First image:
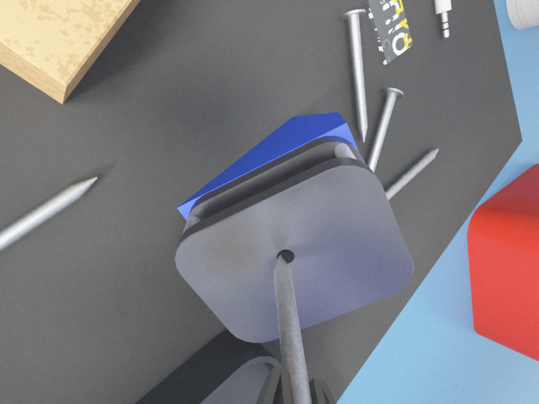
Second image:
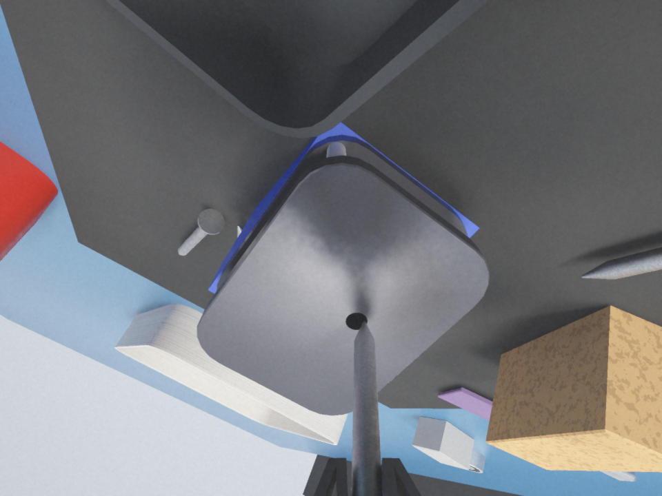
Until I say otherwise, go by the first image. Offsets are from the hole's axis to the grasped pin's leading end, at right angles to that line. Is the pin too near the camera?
Yes
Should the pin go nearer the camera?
No
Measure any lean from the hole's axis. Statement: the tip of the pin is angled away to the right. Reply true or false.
false
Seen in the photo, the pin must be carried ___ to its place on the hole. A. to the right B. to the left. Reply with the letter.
A
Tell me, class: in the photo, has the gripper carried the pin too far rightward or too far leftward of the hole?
It has carried it too far leftward.
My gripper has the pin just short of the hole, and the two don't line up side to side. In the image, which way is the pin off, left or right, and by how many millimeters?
Left, 1.7 mm
